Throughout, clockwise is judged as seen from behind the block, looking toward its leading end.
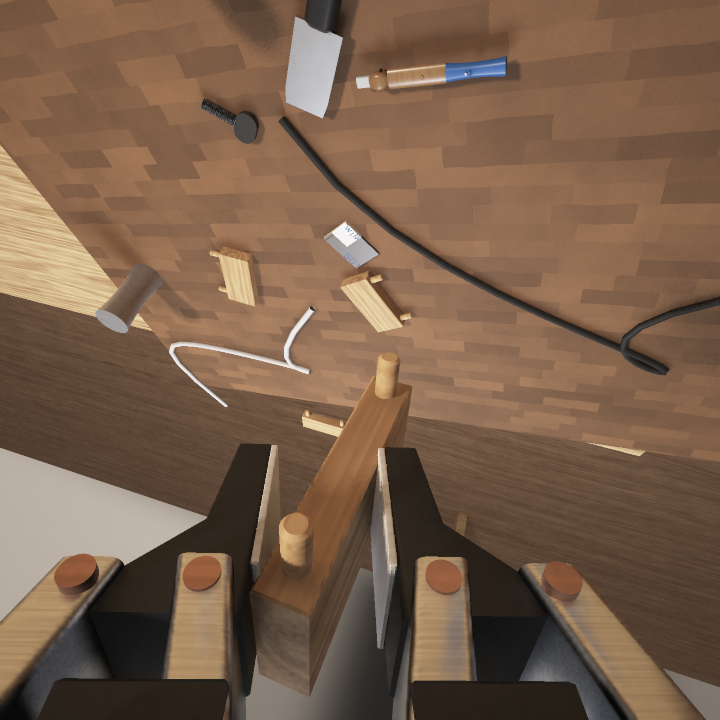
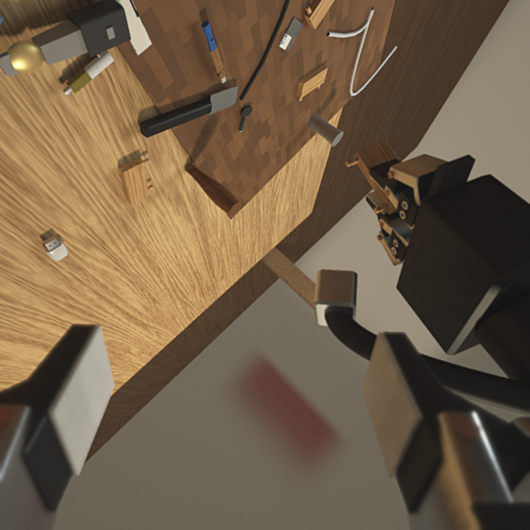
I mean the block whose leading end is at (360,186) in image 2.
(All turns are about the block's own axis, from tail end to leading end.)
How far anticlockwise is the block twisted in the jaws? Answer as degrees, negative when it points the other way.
21
